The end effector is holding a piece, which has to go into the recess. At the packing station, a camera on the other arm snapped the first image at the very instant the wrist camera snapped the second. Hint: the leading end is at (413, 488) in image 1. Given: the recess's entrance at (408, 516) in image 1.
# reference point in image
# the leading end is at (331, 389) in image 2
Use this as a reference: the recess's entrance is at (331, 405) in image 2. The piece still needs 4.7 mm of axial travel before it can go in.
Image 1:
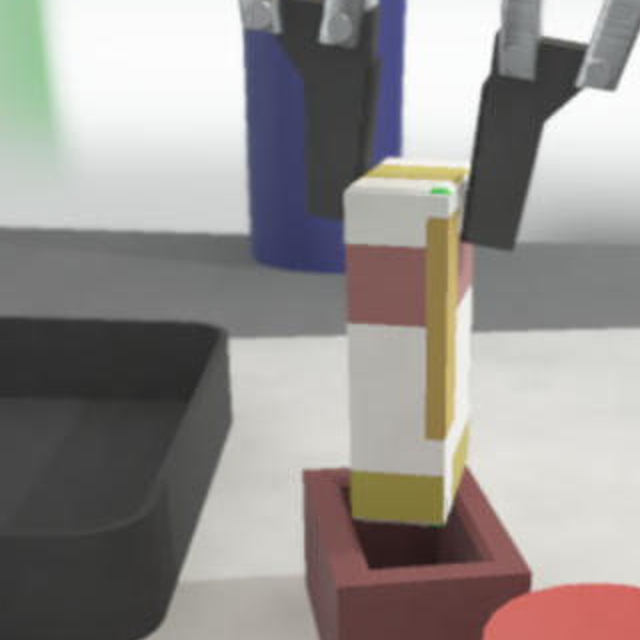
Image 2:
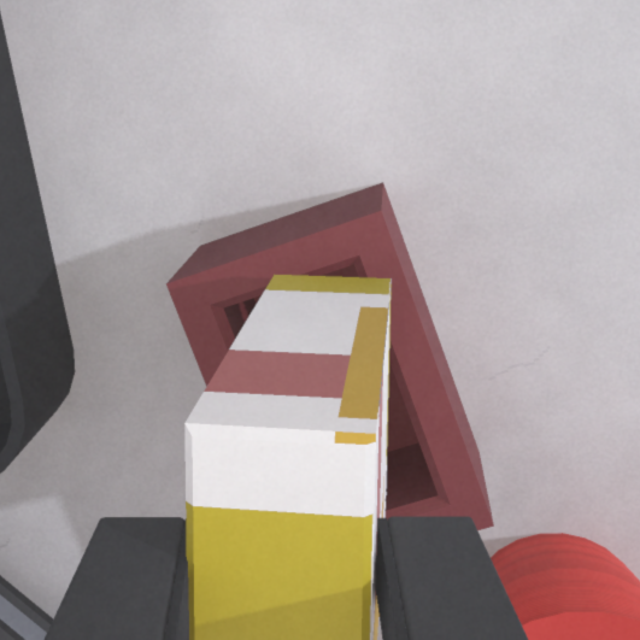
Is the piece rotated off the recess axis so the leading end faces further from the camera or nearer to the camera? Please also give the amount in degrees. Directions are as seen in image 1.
1 degree nearer
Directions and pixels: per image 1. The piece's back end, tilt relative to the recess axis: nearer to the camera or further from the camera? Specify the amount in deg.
1 degree further
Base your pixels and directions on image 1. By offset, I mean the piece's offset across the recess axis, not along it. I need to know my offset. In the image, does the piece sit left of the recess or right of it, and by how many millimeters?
Right of it, 1.1 mm
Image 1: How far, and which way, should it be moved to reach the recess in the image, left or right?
1.1 mm left
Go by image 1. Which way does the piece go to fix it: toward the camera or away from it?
Toward the camera, 4.8 mm.
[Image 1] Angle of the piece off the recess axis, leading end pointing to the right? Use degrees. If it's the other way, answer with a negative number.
1
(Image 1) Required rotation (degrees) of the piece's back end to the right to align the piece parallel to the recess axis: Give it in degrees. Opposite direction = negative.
1
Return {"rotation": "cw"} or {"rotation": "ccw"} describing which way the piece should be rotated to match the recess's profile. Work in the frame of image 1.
{"rotation": "ccw"}
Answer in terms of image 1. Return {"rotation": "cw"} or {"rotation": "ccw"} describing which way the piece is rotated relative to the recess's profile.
{"rotation": "cw"}
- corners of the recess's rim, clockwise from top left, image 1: (338, 480), (440, 474), (486, 558), (369, 566)
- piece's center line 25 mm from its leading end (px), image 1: (413, 380)
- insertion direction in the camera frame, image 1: [-0.04, 0.88, 0.46]
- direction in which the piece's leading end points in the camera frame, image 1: [-0.03, 0.89, 0.45]
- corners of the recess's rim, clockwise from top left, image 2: (221, 310), (353, 266), (438, 499), (309, 536)
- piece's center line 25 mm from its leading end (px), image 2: (317, 448)
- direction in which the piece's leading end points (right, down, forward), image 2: [0.12, -0.17, 0.98]
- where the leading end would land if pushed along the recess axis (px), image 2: (333, 379)
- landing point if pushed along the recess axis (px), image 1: (413, 508)
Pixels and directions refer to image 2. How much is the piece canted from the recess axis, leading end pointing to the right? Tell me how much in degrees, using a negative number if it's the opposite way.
1
